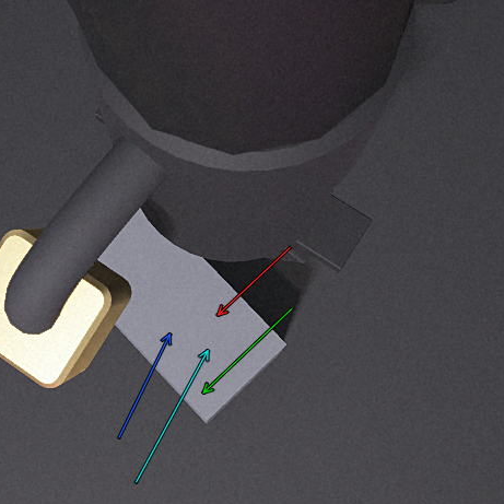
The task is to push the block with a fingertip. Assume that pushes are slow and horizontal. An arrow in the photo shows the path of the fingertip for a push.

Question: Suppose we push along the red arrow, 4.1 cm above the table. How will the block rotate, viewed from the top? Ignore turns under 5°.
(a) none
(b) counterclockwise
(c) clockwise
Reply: c
